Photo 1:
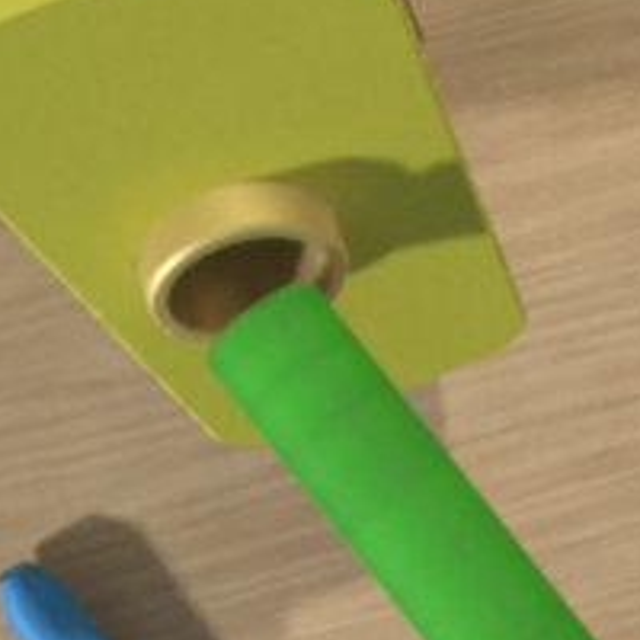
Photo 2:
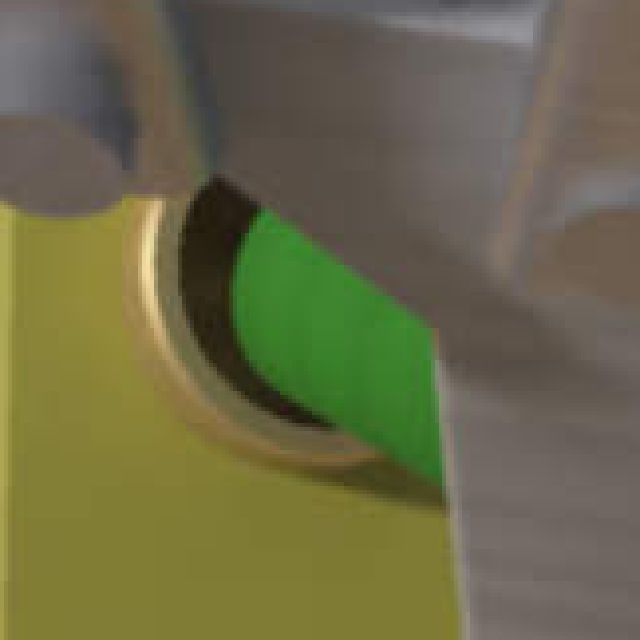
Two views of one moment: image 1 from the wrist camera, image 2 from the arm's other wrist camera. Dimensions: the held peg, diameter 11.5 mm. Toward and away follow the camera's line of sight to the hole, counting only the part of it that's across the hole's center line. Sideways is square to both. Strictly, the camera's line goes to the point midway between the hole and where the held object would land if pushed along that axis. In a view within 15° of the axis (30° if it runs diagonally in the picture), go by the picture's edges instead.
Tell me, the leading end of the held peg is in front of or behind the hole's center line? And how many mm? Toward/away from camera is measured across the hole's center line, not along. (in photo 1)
0.7 mm behind
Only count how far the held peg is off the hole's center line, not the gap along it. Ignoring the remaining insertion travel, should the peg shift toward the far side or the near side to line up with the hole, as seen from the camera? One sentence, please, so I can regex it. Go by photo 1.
It should shift toward the near side.
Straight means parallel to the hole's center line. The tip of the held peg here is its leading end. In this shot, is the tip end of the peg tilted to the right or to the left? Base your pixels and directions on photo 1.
It's tilted to the left.
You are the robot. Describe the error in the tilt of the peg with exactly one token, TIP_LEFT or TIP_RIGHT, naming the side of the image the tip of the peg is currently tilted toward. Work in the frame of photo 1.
TIP_LEFT
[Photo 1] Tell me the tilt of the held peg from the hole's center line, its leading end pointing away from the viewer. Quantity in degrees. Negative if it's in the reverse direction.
-21
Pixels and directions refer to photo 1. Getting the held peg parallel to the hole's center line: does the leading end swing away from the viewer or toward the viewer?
Away
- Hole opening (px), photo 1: (251, 289)
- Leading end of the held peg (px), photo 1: (256, 318)
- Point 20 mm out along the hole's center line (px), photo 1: (311, 488)
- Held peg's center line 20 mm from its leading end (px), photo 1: (400, 501)
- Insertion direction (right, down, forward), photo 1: [-0.34, -0.84, 0.43]
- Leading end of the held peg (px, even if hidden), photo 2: (334, 276)
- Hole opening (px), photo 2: (329, 273)
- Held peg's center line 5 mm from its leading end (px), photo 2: (393, 307)
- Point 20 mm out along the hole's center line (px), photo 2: (471, 191)
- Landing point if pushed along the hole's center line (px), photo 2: (318, 285)
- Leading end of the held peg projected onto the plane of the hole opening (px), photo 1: (248, 294)
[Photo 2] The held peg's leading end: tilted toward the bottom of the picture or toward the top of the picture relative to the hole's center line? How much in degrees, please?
29° up
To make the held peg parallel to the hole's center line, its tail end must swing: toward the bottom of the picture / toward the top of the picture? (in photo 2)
Up
